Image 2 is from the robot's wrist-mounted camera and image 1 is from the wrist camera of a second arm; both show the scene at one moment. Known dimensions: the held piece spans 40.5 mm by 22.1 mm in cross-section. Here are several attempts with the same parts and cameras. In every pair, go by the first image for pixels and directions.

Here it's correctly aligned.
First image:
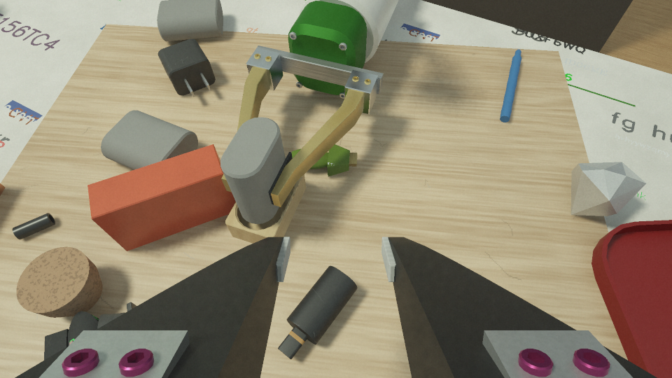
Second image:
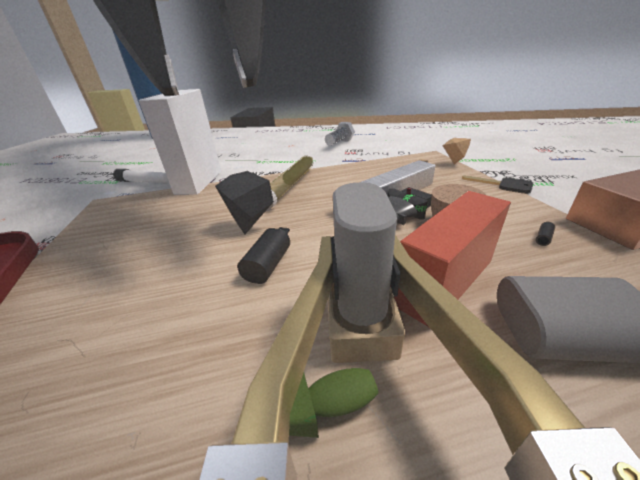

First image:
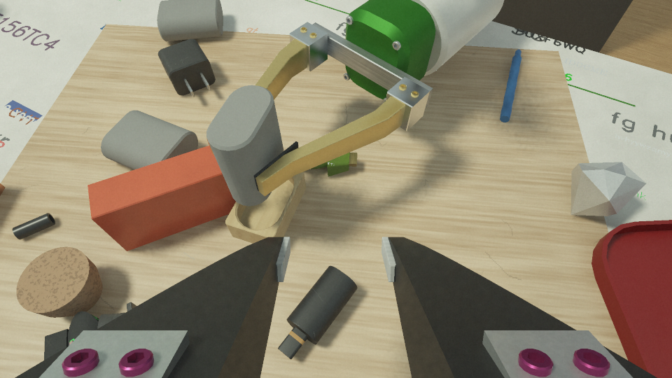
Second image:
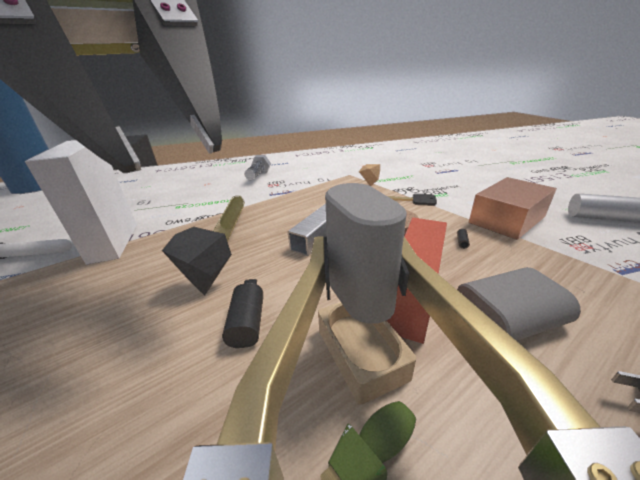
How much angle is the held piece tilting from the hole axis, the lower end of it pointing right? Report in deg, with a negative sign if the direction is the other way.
0.0
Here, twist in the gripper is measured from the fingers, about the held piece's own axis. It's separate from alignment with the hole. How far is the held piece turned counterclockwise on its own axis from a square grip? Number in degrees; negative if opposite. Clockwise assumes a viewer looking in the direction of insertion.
22.0
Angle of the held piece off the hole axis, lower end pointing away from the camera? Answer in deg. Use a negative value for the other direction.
0.1
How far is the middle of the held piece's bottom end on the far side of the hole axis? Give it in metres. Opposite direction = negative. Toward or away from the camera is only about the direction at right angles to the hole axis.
-0.002
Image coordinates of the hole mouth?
[266, 196]

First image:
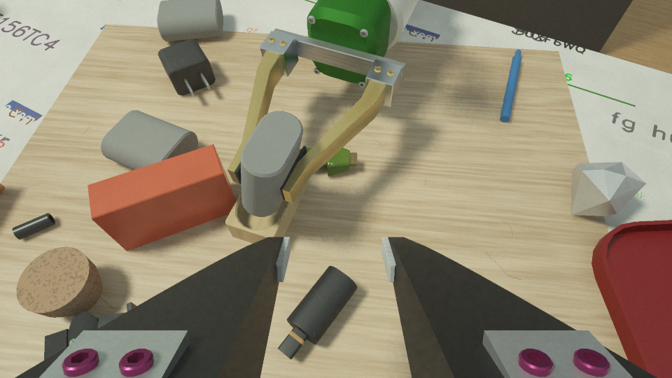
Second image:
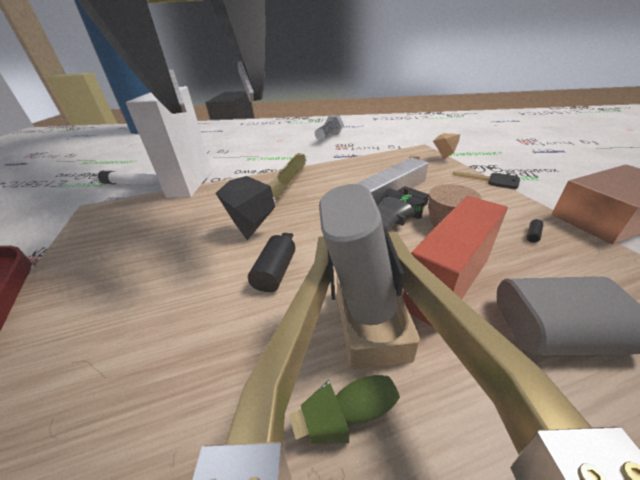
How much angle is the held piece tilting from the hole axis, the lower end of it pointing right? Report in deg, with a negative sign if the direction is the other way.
-9.4
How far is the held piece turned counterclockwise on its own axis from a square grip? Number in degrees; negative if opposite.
2.1
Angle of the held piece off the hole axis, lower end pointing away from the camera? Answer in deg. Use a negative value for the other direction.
9.0
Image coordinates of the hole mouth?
[266, 196]
